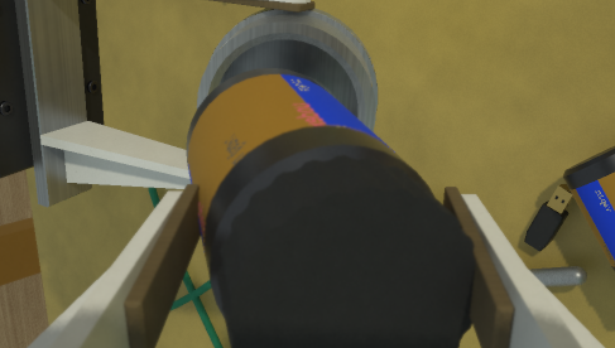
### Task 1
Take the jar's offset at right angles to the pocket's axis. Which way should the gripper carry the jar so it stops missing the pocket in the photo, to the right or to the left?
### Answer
It should carry it to the right.

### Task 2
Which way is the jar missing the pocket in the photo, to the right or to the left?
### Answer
It's missing it to the left.

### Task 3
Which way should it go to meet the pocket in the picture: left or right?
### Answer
Right

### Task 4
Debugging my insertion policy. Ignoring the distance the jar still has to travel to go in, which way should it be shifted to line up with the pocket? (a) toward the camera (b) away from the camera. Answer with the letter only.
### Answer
a

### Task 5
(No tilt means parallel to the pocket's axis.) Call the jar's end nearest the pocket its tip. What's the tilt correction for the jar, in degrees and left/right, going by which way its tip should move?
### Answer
15° right

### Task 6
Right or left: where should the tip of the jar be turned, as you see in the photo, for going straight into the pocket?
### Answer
right

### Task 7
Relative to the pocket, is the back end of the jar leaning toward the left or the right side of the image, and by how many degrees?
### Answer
Toward the right side, 15 degrees

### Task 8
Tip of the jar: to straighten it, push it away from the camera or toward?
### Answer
Toward

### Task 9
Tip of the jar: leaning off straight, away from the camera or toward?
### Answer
Away

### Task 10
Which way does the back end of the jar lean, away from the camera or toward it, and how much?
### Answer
Toward the camera, 5 degrees.
